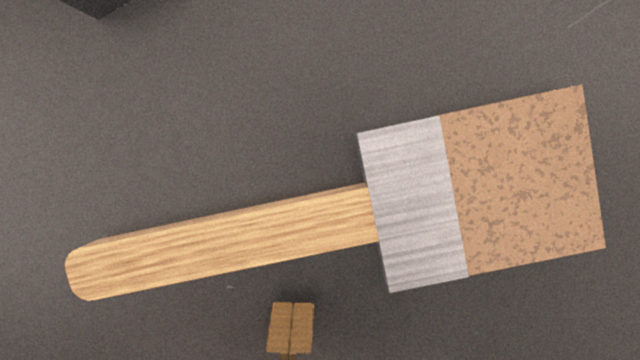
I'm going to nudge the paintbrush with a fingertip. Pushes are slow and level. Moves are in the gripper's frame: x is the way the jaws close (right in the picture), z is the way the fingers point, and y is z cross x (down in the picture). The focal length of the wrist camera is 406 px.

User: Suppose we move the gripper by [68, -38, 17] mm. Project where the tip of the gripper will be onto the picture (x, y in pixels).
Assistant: [497, 199]

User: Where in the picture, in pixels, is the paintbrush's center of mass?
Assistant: [381, 208]

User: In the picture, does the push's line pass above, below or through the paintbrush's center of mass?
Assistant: Below it

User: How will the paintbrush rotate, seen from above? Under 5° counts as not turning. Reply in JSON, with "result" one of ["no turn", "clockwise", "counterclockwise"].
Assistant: {"result": "counterclockwise"}

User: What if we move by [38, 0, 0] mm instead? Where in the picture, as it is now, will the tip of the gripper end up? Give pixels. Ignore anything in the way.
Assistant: [403, 315]
